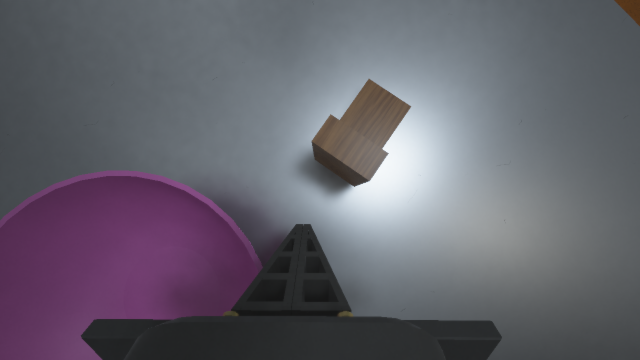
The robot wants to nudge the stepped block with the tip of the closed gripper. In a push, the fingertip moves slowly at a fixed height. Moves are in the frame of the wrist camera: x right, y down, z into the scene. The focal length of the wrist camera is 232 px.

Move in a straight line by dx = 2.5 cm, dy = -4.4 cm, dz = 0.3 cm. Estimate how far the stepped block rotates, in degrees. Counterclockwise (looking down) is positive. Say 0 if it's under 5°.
0

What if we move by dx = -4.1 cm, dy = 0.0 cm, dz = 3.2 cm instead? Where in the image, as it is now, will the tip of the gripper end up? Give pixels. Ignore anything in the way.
(247, 219)

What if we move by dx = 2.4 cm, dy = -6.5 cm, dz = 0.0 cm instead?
(347, 112)

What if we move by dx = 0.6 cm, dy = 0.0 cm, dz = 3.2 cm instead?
(315, 219)

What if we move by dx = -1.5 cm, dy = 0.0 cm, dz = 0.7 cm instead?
(278, 226)
